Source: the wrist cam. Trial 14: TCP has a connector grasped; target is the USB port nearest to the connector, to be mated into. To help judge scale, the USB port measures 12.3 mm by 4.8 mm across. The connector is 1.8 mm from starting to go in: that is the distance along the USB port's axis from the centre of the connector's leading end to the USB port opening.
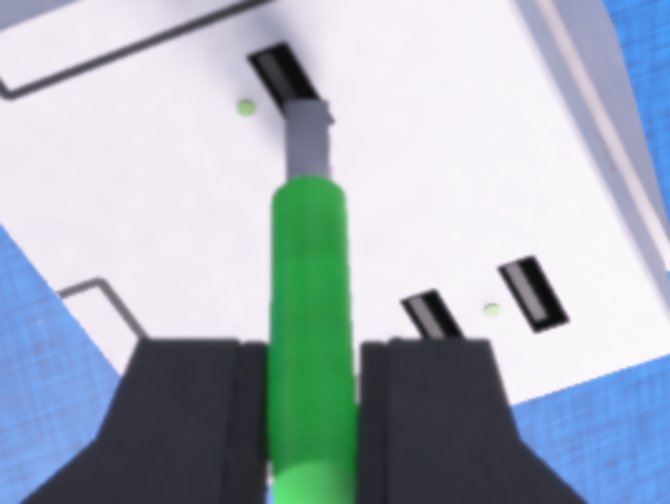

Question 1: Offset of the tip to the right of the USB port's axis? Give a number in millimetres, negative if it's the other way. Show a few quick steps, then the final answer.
Tip at (309, 139), USB port at (291, 90)
Gap along the axis ≈ 1.8 mm
Pushed straight in, it lands at (309, 127)
Its miss has a component of 19.6 px right
Scale that way ≈ 9.59 px/mm
Offset = 19.6 / 9.59 = 2.0 mm
Answer: +2.0
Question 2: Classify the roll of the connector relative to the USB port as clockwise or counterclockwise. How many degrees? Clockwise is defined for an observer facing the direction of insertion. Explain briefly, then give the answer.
Across its tip, its midline runs from (287, 140) to (330, 138)
Matched to the USB port, that would run from (289, 146) to (328, 132)
So it's rolled about 23° clockwise
Answer: 23 degrees clockwise
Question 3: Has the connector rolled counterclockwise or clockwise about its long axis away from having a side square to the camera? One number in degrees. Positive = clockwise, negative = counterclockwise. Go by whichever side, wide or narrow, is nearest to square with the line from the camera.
-1
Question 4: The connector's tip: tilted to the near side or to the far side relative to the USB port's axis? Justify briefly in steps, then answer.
Tip at (309, 139)
30 mm back along its center line: (313, 406)
If it were straight, that would be at (301, 385)
The difference has a component of 23.2 px to the far side
At about 7.98 px/mm, that's 23.2 / 7.98 = 2.9 mm
Its back end leans asin(2.9 / 30) = 6° that way, so its tip points to the near side
Answer: Near side
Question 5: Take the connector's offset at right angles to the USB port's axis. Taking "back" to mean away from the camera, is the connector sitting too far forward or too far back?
too far back
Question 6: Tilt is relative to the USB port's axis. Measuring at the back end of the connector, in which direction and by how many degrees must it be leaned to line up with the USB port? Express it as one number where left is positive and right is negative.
+2°
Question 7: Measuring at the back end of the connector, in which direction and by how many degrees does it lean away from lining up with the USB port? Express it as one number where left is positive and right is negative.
-2°
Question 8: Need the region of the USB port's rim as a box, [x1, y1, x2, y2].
[243, 39, 337, 138]
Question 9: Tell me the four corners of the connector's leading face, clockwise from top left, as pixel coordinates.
(285, 99), (329, 97), (332, 177), (289, 179)
